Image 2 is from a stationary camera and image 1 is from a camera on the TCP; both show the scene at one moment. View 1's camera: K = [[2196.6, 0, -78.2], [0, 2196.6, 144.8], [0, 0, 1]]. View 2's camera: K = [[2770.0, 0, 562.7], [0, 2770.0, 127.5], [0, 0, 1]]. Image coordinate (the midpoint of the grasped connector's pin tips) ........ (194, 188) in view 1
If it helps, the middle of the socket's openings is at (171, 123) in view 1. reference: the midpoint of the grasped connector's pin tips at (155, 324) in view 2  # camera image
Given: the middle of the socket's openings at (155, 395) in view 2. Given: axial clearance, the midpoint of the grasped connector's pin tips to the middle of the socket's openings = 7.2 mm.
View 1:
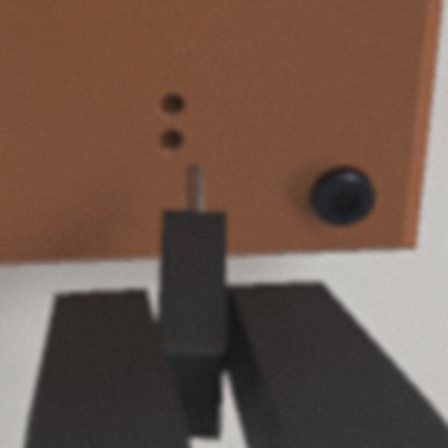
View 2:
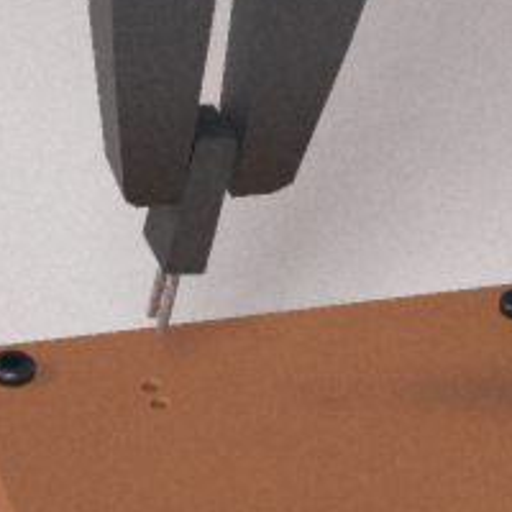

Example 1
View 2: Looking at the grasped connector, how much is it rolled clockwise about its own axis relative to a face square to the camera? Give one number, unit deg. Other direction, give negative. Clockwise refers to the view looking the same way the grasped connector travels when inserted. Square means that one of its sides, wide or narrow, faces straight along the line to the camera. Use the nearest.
-24
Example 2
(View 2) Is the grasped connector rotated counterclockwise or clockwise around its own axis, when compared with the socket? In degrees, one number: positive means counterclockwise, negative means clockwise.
0
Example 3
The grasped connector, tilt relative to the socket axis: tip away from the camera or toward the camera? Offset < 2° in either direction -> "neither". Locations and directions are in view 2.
Toward
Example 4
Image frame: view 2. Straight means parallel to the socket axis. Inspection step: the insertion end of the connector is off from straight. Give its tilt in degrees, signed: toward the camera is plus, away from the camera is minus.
3°
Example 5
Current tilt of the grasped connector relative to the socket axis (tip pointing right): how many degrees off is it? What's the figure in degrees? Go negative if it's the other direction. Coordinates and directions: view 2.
-8
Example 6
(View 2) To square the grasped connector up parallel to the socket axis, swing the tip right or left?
Right
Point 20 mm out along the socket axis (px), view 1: (218, 316)
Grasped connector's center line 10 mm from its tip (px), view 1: (191, 288)
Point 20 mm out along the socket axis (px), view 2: (172, 192)
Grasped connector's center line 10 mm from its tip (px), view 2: (181, 220)
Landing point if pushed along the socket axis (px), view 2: (150, 395)
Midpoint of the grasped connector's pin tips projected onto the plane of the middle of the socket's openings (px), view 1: (178, 124)
